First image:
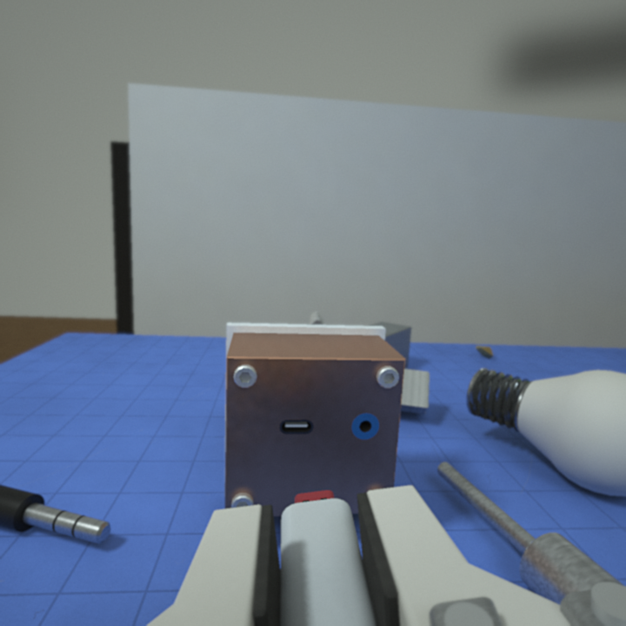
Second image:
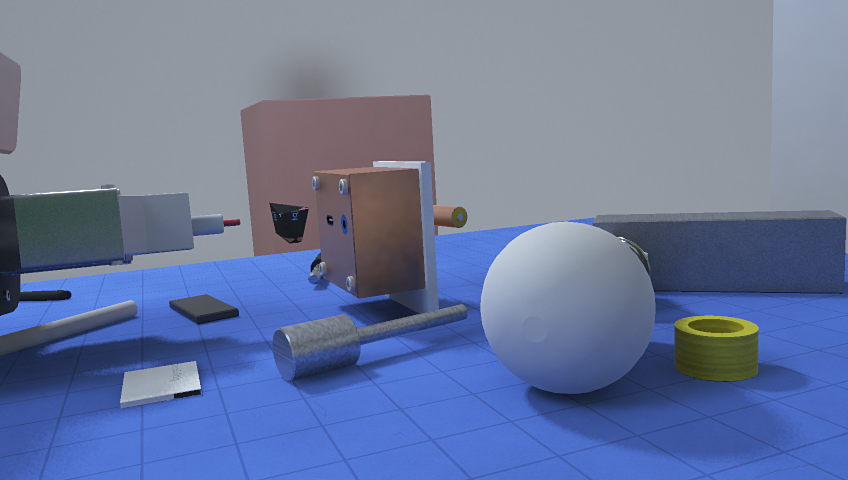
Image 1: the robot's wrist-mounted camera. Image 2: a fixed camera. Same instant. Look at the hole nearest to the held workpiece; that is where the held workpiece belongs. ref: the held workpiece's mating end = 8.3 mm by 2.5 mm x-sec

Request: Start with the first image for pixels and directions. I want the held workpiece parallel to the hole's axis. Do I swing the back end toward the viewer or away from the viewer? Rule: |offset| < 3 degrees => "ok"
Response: ok
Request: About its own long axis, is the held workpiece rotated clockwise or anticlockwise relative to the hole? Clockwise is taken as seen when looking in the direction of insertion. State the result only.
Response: Anticlockwise
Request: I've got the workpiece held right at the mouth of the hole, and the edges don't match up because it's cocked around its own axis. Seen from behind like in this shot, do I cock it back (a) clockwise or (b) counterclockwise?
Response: a
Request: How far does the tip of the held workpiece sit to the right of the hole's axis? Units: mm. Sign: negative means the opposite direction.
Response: 1
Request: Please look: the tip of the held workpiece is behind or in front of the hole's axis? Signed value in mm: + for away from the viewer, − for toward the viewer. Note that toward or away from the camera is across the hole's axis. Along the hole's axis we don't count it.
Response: -3
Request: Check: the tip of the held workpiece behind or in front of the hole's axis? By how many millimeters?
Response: In front, 3 mm
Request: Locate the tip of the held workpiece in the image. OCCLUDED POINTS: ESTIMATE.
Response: (314, 496)
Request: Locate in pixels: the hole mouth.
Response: (296, 426)
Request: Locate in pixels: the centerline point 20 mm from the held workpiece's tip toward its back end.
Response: (322, 568)
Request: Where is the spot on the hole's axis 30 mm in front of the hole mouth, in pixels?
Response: (306, 483)
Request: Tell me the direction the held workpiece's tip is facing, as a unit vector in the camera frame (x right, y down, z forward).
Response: [-0.06, -0.17, 0.98]
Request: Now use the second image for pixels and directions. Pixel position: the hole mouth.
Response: (330, 220)
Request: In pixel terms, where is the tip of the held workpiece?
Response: (239, 222)
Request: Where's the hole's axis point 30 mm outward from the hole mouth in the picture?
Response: (263, 227)
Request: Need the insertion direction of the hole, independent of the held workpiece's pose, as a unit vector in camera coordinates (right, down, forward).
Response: [0.91, -0.11, 0.40]
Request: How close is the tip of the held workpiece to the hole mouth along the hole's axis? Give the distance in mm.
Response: 40 mm
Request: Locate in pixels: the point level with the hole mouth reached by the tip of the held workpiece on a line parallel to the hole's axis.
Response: (329, 213)
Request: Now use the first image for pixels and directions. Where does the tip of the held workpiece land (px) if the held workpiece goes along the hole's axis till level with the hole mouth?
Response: (298, 416)
